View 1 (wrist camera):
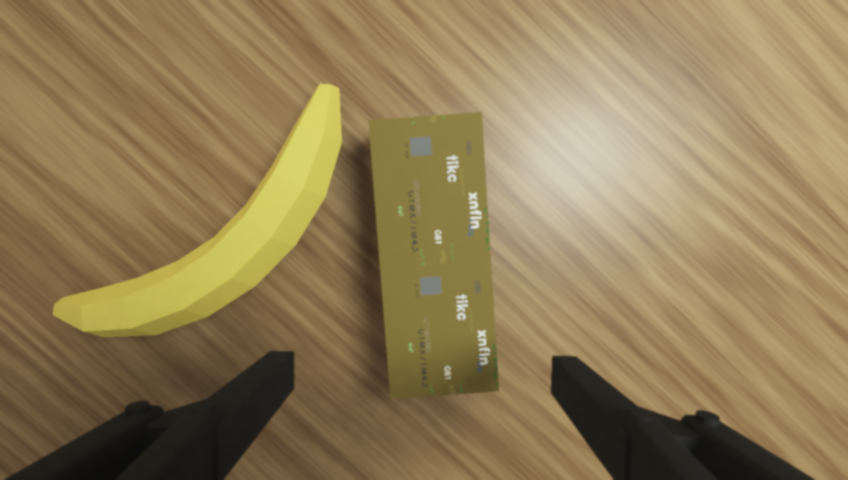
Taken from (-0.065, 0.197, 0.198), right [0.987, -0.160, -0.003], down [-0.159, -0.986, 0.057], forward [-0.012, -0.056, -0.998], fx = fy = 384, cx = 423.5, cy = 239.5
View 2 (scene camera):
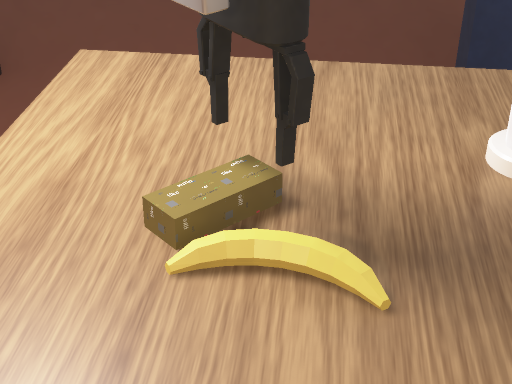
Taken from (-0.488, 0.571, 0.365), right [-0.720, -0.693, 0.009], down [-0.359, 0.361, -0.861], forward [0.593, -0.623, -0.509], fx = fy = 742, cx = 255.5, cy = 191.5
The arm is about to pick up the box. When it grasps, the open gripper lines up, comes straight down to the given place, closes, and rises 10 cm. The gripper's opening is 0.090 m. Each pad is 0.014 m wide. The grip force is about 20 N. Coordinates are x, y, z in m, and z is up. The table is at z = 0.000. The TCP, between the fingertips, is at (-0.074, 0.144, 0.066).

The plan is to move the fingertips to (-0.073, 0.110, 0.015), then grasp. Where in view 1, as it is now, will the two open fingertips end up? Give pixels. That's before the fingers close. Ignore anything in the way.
(345, 395) and (529, 398)

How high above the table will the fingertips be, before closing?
0.015 m

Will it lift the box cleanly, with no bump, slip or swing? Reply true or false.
false

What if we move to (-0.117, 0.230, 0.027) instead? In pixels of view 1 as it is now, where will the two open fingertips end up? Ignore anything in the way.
(194, 161) and (398, 164)

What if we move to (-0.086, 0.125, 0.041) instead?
(295, 394) and (510, 398)

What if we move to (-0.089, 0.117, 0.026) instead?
(302, 397) and (498, 401)
